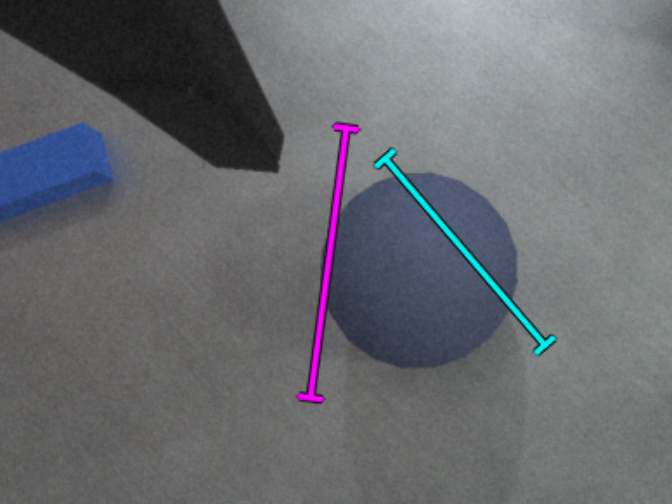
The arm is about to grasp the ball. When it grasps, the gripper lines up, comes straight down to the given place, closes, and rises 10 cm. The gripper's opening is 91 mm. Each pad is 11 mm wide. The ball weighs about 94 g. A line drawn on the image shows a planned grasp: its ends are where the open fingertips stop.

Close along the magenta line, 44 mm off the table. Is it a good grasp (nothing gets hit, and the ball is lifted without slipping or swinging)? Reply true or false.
false
